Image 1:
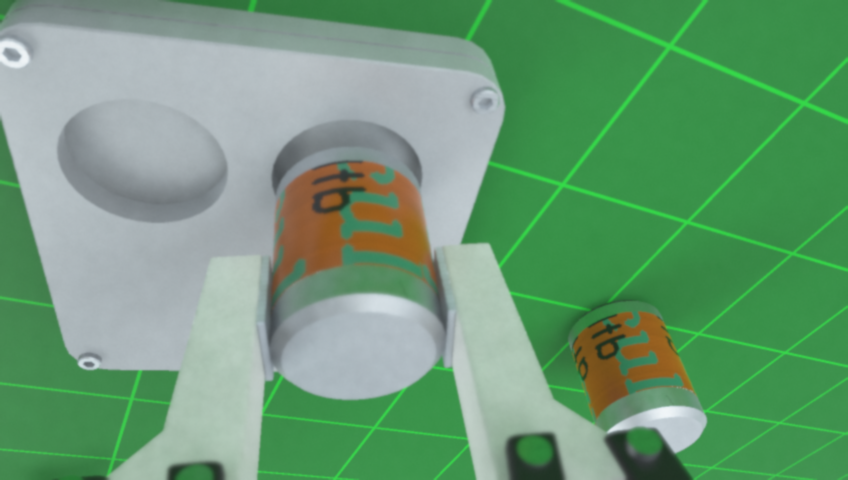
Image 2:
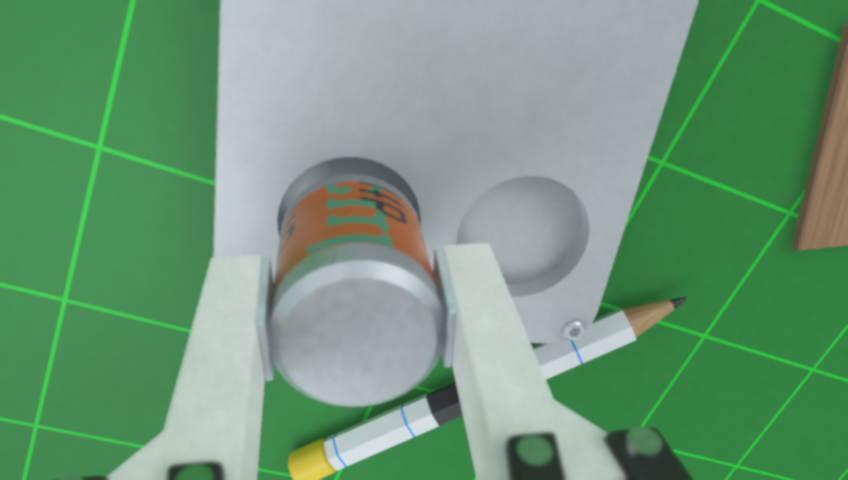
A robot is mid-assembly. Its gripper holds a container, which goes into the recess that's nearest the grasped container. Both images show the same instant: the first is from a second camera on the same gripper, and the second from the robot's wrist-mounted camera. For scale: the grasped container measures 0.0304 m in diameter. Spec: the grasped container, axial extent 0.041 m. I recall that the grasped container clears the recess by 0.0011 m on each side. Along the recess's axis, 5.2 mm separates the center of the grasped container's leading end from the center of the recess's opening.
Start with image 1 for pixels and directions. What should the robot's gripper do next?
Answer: It's lined up and straight, so push it straight in.
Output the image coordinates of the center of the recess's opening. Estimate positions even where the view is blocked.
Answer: (348, 181)
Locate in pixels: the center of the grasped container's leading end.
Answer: (349, 197)
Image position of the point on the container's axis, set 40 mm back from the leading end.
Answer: (359, 355)
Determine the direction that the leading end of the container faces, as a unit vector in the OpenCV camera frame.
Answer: [-0.12, -0.72, 0.68]
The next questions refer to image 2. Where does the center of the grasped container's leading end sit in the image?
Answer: (351, 234)
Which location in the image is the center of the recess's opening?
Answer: (350, 224)
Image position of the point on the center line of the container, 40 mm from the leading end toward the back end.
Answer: (358, 342)
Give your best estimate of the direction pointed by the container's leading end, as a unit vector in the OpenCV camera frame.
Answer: [-0.13, -0.46, 0.88]
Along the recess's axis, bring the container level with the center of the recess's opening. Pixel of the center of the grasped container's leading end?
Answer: (350, 224)
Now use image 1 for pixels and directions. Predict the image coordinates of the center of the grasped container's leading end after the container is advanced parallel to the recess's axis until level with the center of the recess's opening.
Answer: (347, 180)
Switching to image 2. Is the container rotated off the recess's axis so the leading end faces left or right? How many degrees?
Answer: 0°
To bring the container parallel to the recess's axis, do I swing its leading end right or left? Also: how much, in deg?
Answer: 0°
